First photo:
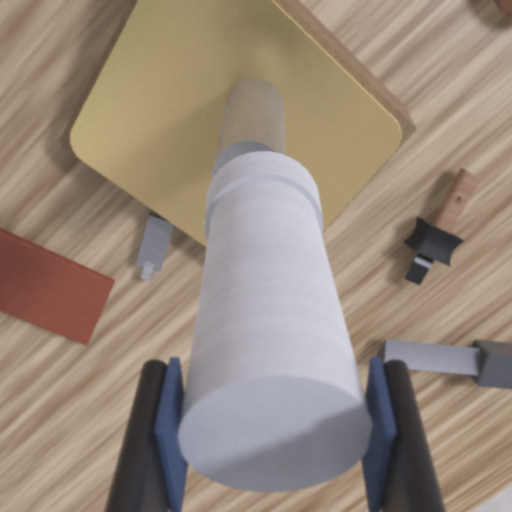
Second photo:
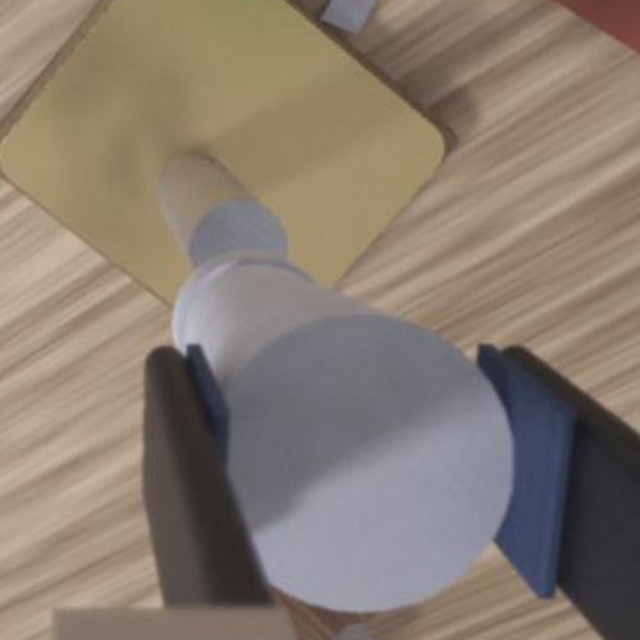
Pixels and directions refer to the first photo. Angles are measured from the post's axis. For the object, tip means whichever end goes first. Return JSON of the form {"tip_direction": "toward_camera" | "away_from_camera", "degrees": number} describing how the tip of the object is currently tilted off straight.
{"tip_direction": "toward_camera", "degrees": 7.5}

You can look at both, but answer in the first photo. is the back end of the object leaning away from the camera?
yes

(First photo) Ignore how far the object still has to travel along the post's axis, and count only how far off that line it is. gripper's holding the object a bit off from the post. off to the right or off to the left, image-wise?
to the right

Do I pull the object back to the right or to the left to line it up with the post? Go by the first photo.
left

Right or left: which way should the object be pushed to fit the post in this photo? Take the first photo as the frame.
It should be pushed to the left.

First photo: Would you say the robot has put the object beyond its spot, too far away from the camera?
No

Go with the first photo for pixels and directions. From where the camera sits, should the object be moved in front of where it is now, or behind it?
behind

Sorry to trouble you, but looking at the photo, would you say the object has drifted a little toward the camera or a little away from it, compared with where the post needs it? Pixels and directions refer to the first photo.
toward

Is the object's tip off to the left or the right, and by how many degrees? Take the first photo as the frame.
The left, 3.1°
